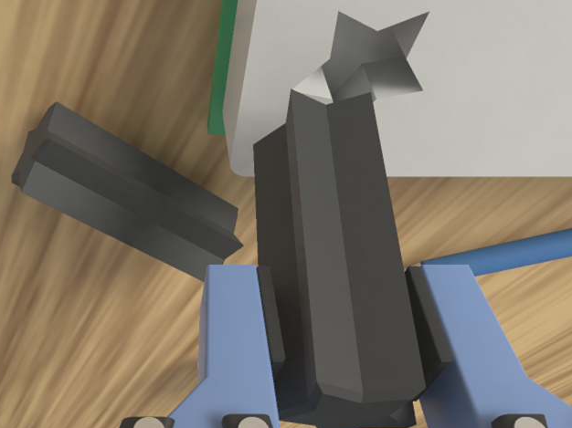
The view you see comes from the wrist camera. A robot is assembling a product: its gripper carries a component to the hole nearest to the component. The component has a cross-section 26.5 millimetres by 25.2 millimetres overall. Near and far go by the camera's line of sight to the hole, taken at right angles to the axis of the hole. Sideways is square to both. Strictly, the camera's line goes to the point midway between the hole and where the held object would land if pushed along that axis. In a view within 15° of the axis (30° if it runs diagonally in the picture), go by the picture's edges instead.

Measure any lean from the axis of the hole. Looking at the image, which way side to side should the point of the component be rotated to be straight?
Left
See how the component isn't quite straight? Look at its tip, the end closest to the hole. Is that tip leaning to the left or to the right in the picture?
Right
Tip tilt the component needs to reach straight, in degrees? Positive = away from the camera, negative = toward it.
+4°
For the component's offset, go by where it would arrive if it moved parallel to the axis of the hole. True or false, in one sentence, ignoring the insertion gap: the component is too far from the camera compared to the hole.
True, it is too far from the camera.
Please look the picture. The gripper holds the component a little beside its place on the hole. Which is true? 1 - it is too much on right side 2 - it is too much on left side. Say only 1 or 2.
2
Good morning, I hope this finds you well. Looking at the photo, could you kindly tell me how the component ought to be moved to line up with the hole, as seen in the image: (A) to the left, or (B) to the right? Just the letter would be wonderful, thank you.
B
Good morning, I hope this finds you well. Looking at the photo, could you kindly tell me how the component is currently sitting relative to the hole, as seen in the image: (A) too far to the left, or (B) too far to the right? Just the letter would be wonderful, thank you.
A
